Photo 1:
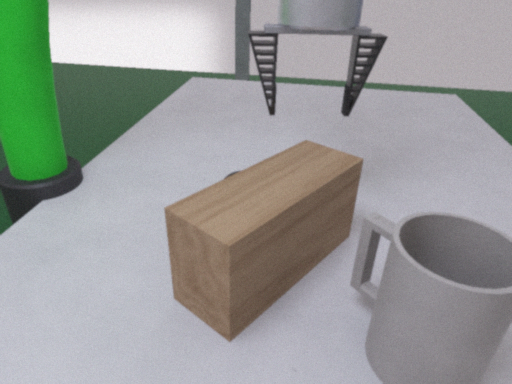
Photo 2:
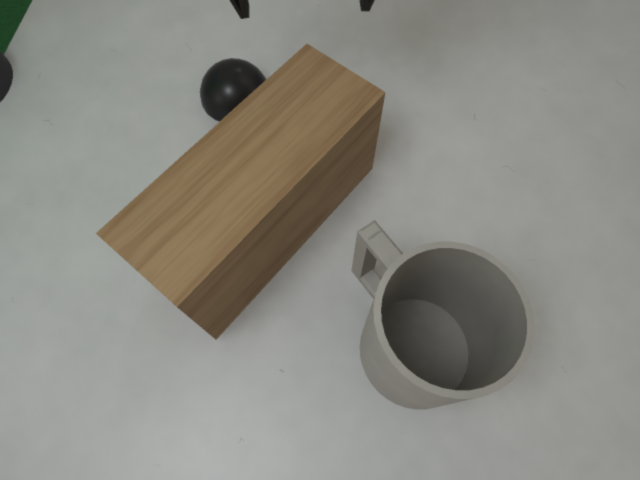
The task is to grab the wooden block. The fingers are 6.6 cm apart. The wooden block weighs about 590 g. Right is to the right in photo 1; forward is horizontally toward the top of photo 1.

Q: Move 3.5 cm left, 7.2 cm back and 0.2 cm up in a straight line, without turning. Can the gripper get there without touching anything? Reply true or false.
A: true
